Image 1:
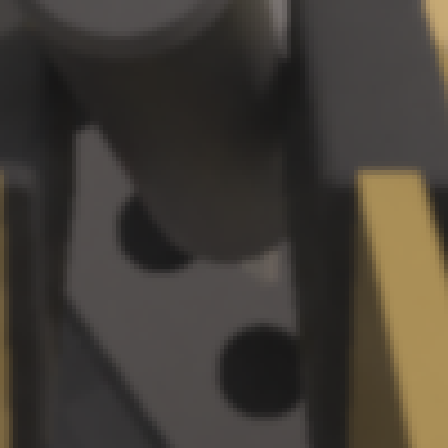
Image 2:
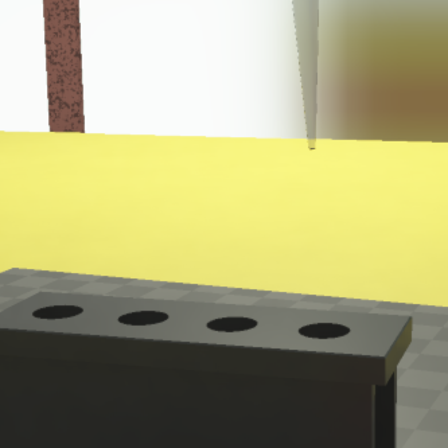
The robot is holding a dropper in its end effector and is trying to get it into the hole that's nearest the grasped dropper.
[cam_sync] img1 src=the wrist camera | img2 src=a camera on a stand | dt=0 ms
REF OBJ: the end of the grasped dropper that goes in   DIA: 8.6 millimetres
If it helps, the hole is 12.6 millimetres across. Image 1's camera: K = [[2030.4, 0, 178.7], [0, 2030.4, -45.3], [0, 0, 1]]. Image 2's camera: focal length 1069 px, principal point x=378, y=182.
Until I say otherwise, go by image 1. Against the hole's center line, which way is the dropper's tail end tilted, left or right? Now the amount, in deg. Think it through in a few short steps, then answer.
Tip at x=267, y=277
50 mm back along its center line: x=231, y=190
If it were straight, that would be at x=275, y=168
The difference has a component of 44.9 px left
At about 11.3 px/mm, that's 44.9 / 11.3 = 4.0 mm
Its tail end leans asin(4.0 / 50) = 5° that way, so its tip points right
Answer: Left, 5°
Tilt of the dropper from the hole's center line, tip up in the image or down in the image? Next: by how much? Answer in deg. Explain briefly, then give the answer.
Tip at x=267, y=277
50 mm back along its center line: x=231, y=190
If it were straight, that would be at x=275, y=168
The difference has a component of 22.0 px down in the image
At about 11.03 px/mm, that's 22.0 / 11.03 = 2.0 mm
Its tail end leans asin(2.0 / 50) = 2° that way, so its tip points up in the image
Answer: Up, 2°
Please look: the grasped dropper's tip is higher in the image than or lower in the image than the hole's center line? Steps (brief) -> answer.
Tip at x=267, y=277, hole at x=264, y=371
Gap along the axis ≈ 44.0 mm
Pushed straight in, it lands at x=261, y=341
Its miss has a component of 29.6 px up in the image
Scale that way ≈ 7.64 px/mm
Offset = 29.6 / 7.64 = 3.9 mm
Answer: Higher
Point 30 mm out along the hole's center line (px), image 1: x=267, y=333
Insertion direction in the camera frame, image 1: [0.03, 0.34, 0.94]
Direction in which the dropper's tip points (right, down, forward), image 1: [0.10, 0.30, 0.95]
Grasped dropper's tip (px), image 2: x=312, y=148
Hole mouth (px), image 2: x=324, y=330
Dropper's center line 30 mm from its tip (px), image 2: x=306, y=21
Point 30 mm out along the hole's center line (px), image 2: x=323, y=209
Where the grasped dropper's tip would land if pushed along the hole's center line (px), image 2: x=313, y=327
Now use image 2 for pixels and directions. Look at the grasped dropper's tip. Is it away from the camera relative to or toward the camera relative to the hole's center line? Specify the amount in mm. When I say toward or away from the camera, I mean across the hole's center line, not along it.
Away, 2.8 mm
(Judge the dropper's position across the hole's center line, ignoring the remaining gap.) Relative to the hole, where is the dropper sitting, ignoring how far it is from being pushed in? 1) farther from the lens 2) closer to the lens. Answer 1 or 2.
1
